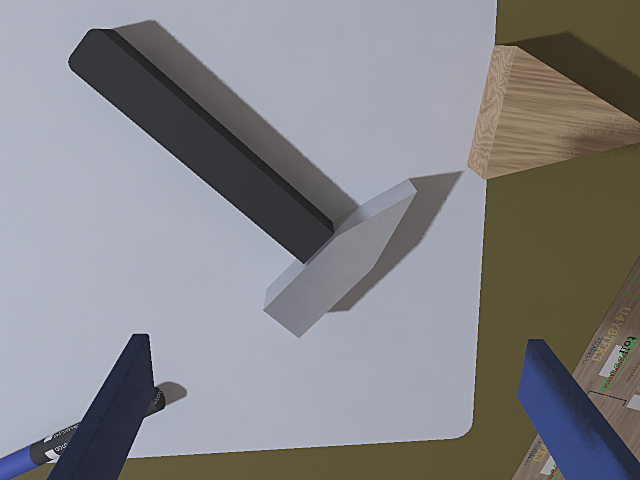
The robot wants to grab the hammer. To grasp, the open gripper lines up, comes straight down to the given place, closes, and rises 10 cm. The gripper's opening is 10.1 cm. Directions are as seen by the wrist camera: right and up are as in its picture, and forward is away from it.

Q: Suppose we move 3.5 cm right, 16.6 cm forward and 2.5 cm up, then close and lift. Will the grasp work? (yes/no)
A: no

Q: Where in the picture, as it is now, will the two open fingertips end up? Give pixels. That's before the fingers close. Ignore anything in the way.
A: (302, 255) and (473, 258)

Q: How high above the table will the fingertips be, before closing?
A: 1.8 cm

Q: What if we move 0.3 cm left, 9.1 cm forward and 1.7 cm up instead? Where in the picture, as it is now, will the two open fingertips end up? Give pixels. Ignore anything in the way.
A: (210, 276) and (436, 280)
